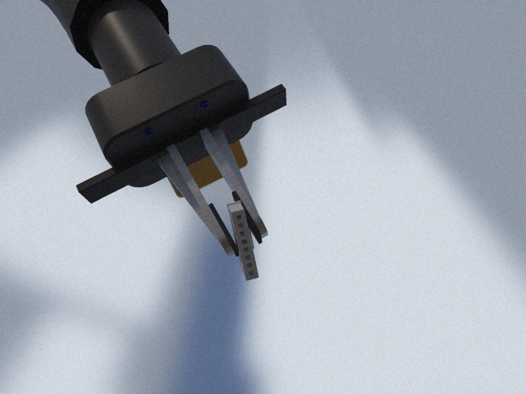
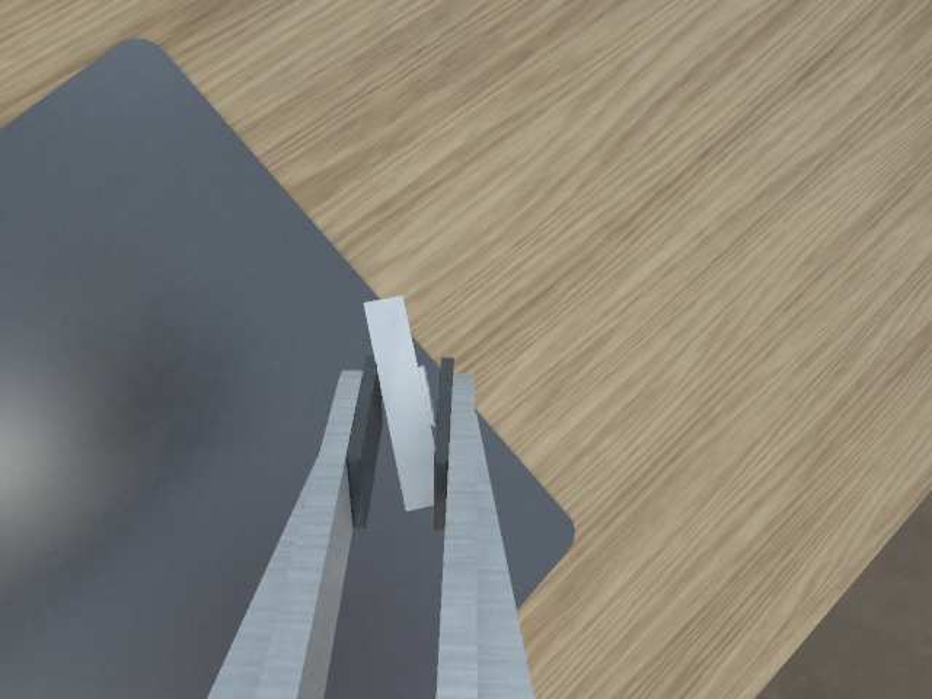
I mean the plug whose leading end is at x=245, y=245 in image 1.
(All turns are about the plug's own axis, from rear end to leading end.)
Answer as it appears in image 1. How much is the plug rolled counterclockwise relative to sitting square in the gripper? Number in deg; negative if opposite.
-14

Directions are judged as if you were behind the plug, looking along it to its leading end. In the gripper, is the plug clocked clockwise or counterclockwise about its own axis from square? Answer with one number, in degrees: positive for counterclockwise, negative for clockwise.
14

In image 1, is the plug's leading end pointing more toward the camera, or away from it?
toward
